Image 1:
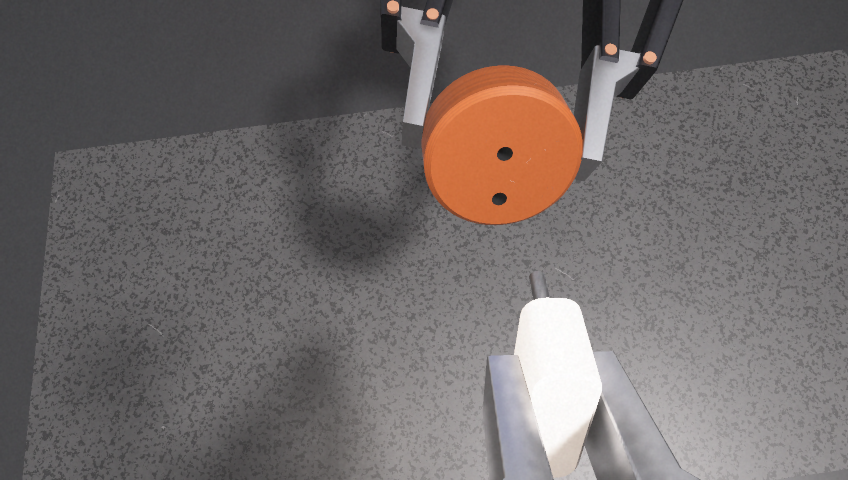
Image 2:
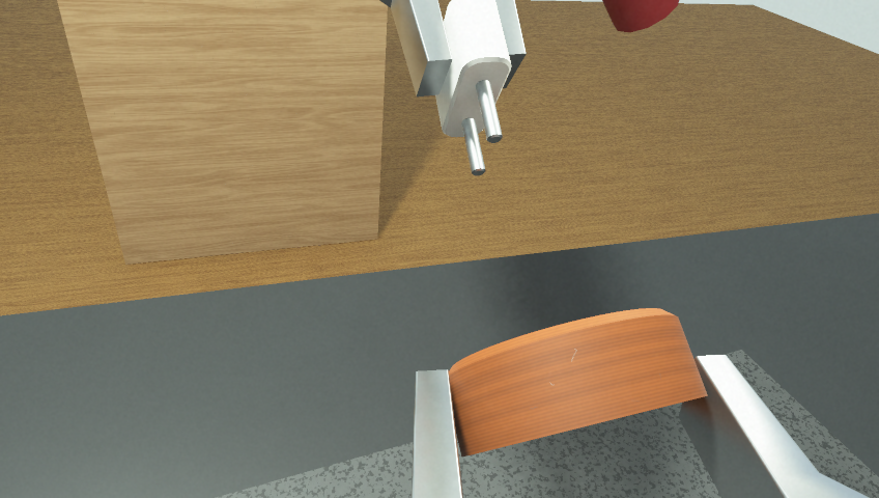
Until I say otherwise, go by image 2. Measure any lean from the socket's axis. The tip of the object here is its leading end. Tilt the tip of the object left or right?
Right

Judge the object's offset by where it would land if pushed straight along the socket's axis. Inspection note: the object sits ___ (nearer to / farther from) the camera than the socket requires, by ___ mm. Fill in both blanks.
Farther from, 5 mm

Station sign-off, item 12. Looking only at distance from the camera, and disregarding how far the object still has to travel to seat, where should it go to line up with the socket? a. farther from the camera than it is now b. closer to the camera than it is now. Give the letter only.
b

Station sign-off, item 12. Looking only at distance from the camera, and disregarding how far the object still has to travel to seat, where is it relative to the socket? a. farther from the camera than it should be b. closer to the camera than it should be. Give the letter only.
a

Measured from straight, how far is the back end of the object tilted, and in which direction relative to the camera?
1.9°, away from the camera

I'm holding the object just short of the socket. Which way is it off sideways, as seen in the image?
Left.

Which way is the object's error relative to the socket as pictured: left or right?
Left

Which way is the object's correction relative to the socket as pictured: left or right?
Right
